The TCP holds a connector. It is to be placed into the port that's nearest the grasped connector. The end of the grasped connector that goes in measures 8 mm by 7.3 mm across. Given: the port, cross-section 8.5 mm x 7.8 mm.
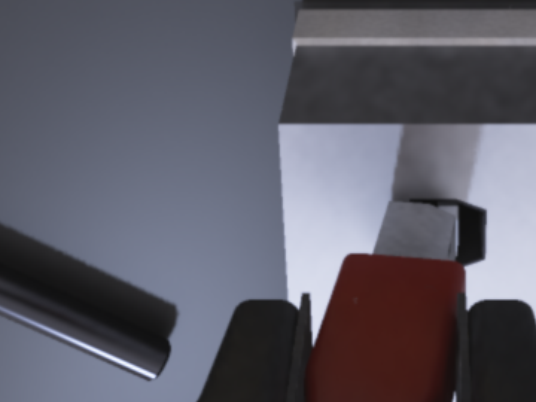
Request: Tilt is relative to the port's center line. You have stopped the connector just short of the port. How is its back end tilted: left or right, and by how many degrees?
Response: Left, 9°
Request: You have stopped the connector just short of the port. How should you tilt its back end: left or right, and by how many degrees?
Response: Right, 9°
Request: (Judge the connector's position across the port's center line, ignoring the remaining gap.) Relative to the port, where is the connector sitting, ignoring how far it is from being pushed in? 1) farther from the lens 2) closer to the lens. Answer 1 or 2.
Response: 2
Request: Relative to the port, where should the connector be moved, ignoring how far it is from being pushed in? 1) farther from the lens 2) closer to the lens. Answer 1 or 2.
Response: 1
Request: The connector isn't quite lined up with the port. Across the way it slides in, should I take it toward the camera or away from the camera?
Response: away
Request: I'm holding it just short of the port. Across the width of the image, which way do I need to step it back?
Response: To the right.
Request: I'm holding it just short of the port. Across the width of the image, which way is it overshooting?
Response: To the left.
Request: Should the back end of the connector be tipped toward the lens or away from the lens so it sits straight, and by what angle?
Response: Toward the lens, 3°
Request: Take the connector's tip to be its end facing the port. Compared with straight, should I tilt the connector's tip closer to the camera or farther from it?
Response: Farther from the camera.
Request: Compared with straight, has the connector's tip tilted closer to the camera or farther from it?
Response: Closer to the camera.
